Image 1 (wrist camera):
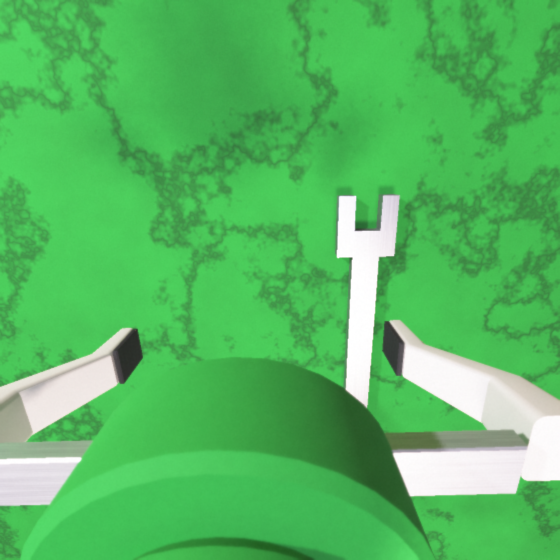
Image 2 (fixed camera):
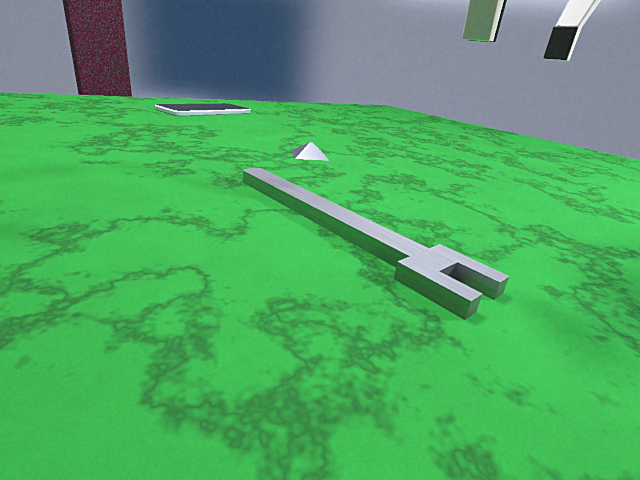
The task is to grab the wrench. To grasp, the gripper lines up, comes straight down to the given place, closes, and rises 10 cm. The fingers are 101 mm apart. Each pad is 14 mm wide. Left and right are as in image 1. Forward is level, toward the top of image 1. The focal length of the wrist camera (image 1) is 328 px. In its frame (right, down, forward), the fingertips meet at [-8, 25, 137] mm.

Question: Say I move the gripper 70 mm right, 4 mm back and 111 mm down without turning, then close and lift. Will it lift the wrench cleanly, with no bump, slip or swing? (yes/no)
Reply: yes

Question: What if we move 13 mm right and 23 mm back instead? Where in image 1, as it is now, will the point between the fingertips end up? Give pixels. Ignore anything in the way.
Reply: [292, 385]

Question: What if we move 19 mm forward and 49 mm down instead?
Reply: [265, 264]

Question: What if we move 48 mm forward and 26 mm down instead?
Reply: [262, 213]

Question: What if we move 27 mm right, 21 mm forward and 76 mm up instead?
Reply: [386, 443]

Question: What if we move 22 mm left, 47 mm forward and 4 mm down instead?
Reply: [201, 225]

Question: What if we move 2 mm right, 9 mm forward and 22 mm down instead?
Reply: [268, 298]

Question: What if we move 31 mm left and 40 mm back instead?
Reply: [195, 418]

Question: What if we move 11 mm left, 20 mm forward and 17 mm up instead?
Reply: [227, 311]
